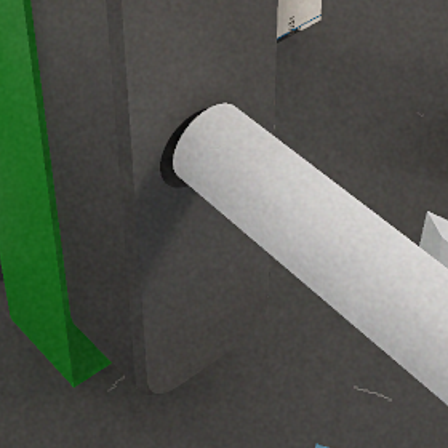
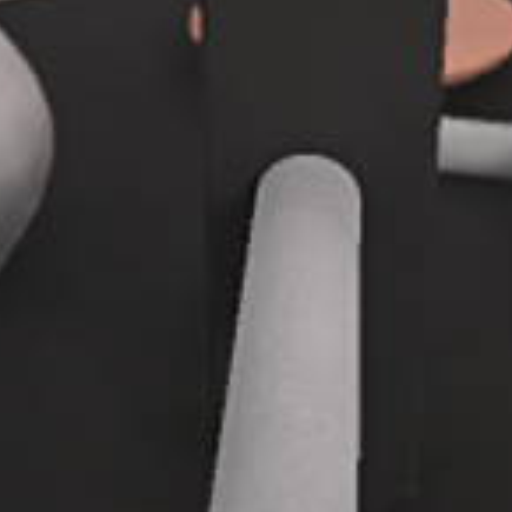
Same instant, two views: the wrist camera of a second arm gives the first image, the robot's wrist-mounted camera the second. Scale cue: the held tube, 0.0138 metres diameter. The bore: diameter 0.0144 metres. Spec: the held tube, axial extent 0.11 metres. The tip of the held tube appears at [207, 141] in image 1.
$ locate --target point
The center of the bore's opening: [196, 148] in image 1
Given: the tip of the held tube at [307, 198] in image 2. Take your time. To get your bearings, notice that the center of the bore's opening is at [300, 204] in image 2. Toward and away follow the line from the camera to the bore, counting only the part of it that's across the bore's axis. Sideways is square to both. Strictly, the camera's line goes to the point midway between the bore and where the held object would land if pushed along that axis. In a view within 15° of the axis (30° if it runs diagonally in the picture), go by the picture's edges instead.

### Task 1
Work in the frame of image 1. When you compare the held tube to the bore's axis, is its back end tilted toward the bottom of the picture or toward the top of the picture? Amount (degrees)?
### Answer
1° down

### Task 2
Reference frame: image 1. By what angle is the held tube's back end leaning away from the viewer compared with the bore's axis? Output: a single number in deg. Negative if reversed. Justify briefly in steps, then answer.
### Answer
If it were straight, the held tube would be seen about 55° from end-on
It's seen about 58° from end-on
Its back end leans 58 - 55 = 3° away from the viewer, so its tip points toward the viewer
Final answer: 3
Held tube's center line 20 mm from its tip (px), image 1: [300, 216]
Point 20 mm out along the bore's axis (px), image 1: [286, 218]
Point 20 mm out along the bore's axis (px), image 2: [290, 283]
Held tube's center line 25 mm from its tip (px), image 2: [299, 312]
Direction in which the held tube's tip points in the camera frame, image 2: [0.18, -0.48, 0.86]
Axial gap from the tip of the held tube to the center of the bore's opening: 1.4 mm
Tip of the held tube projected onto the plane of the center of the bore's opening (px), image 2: [308, 193]
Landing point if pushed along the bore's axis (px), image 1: [201, 137]

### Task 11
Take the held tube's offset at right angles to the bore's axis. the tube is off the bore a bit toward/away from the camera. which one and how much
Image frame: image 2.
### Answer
toward, 1.8 mm

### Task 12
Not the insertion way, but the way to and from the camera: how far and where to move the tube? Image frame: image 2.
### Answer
1.8 mm farther from the camera
